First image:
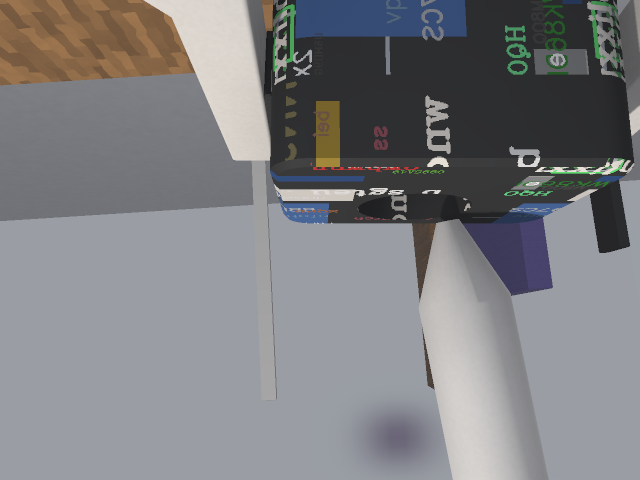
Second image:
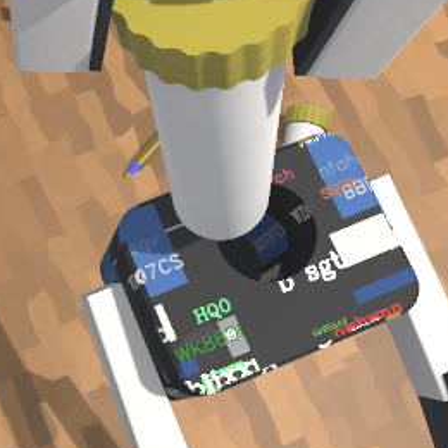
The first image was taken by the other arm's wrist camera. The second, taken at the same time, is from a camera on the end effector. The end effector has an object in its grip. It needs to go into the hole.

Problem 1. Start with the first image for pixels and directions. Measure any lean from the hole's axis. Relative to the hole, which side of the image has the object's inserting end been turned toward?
Left
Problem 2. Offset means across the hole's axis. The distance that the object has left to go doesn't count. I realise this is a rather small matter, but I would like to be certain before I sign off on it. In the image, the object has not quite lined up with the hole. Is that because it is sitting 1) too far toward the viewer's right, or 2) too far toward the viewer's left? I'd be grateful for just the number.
1
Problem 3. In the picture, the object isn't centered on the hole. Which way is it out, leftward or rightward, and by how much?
Rightward, 6.5 mm
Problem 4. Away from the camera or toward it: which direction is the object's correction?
Toward the camera.
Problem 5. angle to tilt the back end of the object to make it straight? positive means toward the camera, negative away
+10°
